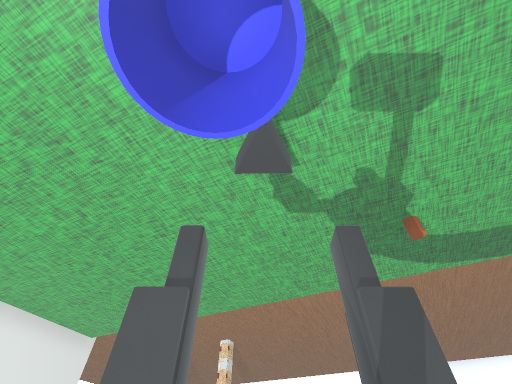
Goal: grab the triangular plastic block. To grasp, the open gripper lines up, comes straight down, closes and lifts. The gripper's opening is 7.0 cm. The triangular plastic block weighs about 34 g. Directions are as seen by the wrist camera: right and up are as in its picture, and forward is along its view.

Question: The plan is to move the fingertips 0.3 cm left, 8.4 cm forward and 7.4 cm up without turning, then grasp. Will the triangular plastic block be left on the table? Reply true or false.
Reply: false
